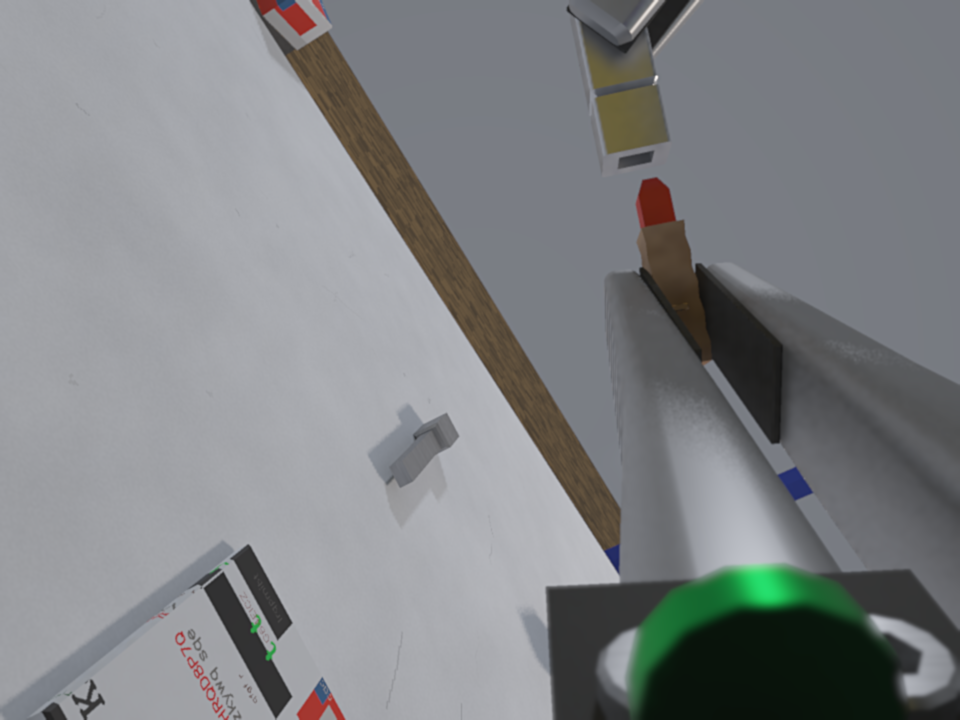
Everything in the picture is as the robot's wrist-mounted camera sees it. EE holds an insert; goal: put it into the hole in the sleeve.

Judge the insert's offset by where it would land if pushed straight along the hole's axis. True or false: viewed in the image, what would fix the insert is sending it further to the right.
False
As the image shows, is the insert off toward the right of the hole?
Yes
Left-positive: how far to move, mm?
1.3 mm
